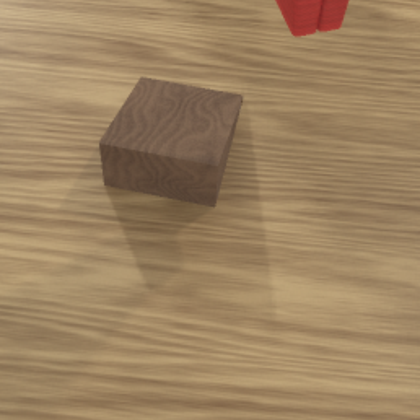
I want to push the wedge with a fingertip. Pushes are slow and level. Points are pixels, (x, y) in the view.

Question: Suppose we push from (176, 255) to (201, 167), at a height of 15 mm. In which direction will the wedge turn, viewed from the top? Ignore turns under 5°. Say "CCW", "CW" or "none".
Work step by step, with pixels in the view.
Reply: In the view, it goes mostly up.
The center of mass is at (171, 141). Projected to the push's height, it's at (171, 134).
The push's line passes right of the center of mass.
Pushing up, right of the center of mass, turns it counterclockwise.
Answer: CCW
